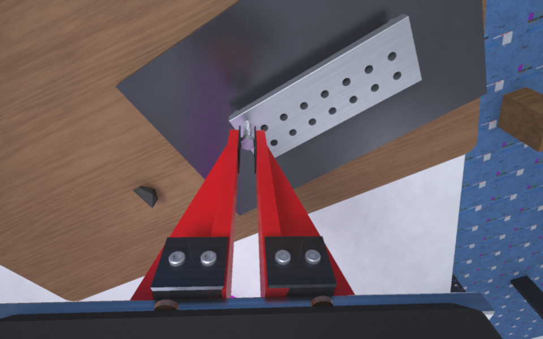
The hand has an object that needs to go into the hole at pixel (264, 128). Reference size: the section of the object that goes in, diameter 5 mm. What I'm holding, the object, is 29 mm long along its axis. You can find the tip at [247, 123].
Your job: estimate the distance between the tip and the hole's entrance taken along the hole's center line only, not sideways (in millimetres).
3

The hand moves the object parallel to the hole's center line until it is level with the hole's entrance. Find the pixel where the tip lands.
[247, 121]

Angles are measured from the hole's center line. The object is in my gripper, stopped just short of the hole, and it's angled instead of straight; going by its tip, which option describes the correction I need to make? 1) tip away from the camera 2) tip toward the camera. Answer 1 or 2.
2

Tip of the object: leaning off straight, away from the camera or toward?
Away

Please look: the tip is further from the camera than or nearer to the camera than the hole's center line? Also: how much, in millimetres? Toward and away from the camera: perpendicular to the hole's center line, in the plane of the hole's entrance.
7 mm nearer

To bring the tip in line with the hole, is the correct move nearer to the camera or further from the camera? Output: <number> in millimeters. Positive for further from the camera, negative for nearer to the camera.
7

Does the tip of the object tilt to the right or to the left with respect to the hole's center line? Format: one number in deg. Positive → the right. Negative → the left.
3

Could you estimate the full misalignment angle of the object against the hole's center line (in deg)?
6
